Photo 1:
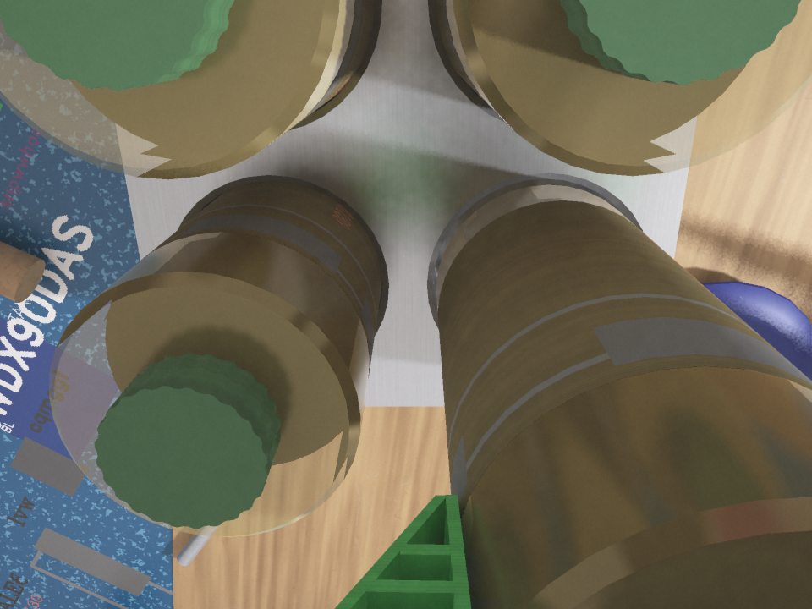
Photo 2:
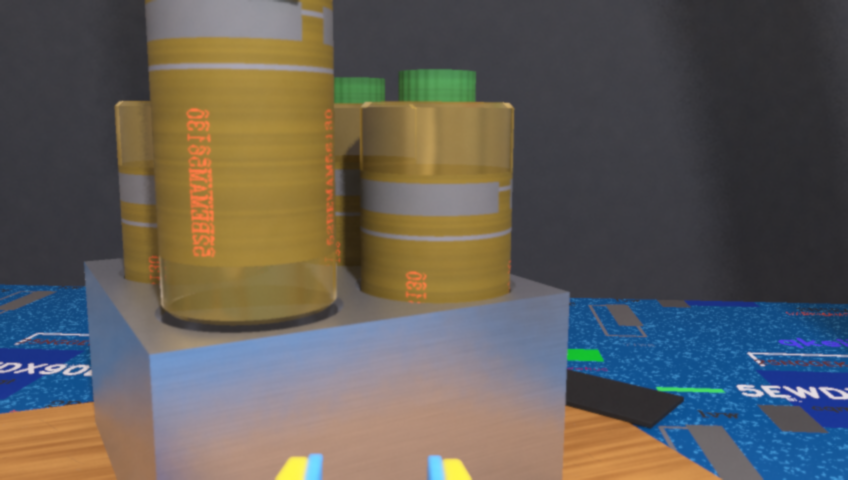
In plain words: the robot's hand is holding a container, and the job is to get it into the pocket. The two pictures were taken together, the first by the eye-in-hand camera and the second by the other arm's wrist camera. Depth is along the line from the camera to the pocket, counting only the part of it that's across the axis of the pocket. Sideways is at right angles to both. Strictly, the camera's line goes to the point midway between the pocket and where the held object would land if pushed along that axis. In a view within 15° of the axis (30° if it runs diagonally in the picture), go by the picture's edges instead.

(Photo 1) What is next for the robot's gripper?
It's lined up and straight, so push it straight in.

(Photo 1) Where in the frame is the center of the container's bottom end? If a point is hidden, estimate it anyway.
[539, 285]

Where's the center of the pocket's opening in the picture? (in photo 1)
[538, 284]

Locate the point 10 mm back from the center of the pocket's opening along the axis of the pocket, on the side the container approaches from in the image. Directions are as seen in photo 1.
[544, 297]

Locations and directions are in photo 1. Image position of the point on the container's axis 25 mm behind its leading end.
[556, 321]

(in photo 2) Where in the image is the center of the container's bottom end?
[251, 303]

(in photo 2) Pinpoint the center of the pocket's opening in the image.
[251, 306]

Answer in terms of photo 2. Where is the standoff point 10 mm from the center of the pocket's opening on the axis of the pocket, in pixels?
[250, 279]

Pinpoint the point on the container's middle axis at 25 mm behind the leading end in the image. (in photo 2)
[249, 234]

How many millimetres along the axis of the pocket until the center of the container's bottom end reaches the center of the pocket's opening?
1.3 mm

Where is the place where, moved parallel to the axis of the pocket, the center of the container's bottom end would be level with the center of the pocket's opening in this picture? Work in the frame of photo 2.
[251, 306]

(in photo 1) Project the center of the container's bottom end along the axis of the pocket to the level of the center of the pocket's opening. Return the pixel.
[538, 284]
